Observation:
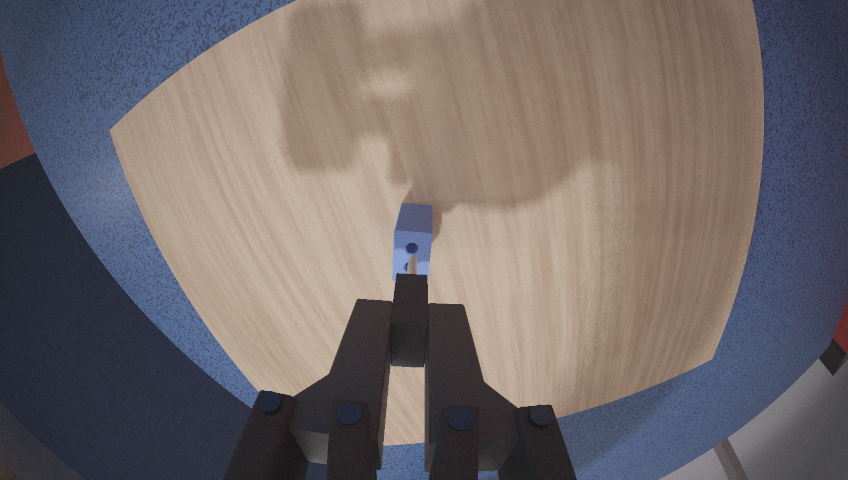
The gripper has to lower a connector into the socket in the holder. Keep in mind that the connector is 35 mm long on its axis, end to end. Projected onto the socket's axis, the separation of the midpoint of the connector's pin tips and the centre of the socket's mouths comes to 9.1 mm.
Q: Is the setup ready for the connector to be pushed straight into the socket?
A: Not yet. Tilt the connector's rear end 2° closer to the camera, pivoting on its leading end. Shift the connector 0.8 mm left and 1.0 mm farther from the camera. Then guide it straight in.
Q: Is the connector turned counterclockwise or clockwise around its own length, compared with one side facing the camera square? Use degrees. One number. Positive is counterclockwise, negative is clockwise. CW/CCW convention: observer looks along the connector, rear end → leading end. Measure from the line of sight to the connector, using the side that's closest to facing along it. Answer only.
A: 0
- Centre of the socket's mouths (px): (411, 258)
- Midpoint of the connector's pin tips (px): (412, 269)
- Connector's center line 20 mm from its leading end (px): (410, 308)
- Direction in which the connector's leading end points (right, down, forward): [-0.01, -0.50, 0.87]
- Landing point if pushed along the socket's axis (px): (413, 256)
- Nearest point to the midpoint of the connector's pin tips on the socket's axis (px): (409, 271)
